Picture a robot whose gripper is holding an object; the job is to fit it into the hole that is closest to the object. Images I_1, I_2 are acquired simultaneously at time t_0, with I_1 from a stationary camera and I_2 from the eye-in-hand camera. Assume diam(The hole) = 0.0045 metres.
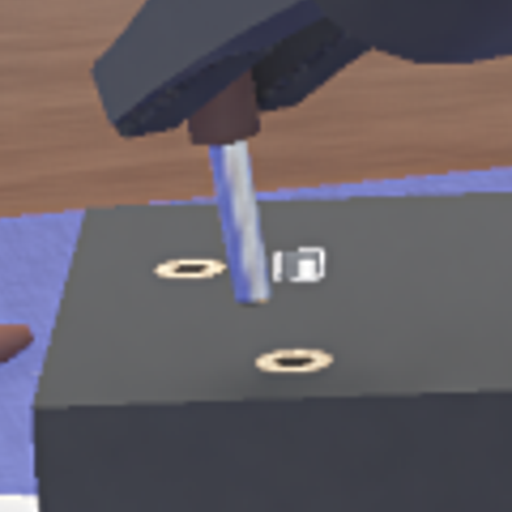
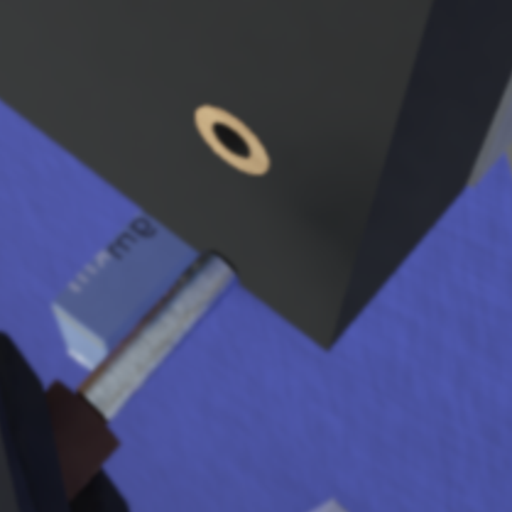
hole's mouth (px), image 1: (294,361)
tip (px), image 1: (254,301)
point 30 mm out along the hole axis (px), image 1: (282,88)
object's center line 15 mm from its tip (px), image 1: (230,164)
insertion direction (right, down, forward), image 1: [0.04, 0.96, 0.28]
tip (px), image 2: (225,261)
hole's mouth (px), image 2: (231,140)
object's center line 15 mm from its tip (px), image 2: (111,385)
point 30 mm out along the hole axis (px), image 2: (7,374)
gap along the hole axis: 8.4 mm
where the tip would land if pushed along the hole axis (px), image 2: (282,198)
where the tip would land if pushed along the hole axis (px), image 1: (257,378)
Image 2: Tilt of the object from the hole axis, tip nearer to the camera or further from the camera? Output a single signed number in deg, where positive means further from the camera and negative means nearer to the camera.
-7
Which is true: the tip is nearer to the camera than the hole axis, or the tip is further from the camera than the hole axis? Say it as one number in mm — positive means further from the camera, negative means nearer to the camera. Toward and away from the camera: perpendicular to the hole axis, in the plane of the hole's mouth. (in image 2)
+2.1
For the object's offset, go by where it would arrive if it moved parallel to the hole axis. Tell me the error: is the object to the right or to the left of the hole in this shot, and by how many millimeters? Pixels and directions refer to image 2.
To the right, 6.7 millimeters
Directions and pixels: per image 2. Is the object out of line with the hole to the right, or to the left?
right
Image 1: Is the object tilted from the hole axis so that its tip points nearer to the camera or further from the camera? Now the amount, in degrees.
2 degrees nearer
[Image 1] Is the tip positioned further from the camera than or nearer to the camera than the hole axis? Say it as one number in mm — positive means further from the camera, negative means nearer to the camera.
-5.8
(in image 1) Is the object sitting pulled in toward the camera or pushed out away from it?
Pulled in toward the camera, 5.8 mm.
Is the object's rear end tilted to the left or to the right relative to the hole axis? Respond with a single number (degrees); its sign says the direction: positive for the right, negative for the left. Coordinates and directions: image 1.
-7
